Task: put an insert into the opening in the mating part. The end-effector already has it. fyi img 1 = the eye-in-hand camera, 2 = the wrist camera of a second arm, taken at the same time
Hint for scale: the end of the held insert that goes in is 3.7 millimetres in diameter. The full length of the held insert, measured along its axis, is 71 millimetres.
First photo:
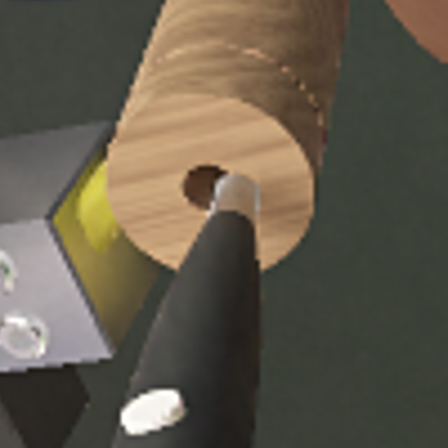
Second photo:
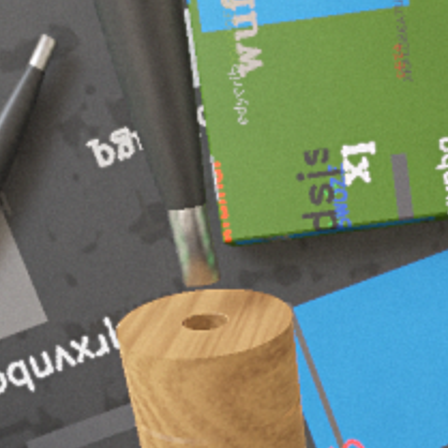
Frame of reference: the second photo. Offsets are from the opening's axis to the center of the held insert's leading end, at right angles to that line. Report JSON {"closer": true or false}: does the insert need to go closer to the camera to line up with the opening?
{"closer": true}
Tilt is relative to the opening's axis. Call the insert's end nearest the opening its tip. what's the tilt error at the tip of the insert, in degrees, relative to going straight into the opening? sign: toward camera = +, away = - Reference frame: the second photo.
+6°
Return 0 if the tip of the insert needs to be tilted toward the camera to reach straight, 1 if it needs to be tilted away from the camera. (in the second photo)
1
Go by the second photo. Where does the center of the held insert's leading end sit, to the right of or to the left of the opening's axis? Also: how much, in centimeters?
0.03 cm right
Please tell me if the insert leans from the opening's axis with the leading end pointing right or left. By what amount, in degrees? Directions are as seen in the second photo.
4° right
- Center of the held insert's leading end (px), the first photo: x=237, y=194
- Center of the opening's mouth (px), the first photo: x=209, y=188
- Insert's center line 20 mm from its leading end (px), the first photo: x=213, y=308
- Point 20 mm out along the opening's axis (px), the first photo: x=171, y=325
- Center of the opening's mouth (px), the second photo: x=205, y=321
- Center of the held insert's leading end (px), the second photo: x=203, y=280
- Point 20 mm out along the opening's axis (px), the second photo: x=171, y=108
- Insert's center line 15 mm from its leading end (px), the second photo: x=166, y=123
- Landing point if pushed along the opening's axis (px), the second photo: x=207, y=309
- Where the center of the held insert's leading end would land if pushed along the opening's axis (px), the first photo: x=242, y=175
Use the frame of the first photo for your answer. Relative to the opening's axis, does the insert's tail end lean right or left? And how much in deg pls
1° right
